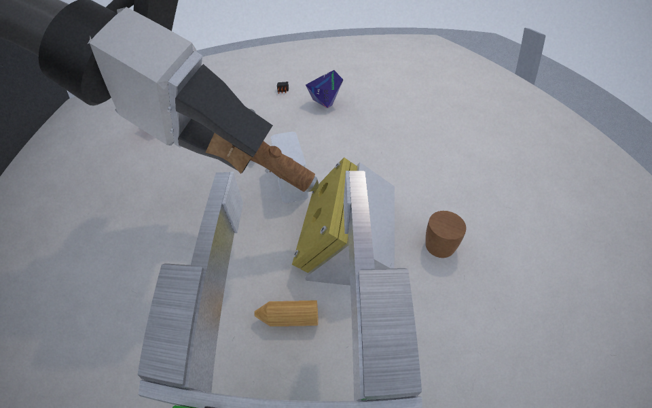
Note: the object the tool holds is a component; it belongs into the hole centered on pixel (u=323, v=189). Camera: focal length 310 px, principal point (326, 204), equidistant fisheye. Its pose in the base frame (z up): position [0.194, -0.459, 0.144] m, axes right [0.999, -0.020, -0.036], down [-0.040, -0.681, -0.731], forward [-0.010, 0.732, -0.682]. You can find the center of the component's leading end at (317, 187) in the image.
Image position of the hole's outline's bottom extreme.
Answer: (318, 196)
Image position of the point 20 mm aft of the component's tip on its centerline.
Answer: (291, 172)
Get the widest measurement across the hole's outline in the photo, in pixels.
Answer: 16
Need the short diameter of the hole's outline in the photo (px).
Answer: 4
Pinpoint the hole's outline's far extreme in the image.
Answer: (321, 188)
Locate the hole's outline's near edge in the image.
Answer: (324, 190)
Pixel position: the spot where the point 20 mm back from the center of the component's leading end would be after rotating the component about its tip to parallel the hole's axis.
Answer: (291, 172)
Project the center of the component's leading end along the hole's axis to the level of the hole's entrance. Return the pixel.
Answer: (328, 194)
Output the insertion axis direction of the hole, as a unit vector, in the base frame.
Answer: [0.79, -0.14, -0.59]
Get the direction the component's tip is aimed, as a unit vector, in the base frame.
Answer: [0.79, -0.14, -0.59]
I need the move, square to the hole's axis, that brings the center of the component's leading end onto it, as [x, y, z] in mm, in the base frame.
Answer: [-3.6, 15.6, -8.6]
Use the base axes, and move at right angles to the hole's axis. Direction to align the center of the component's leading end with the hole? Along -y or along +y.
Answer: +y
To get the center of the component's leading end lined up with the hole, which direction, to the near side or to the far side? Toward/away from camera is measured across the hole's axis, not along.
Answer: far side
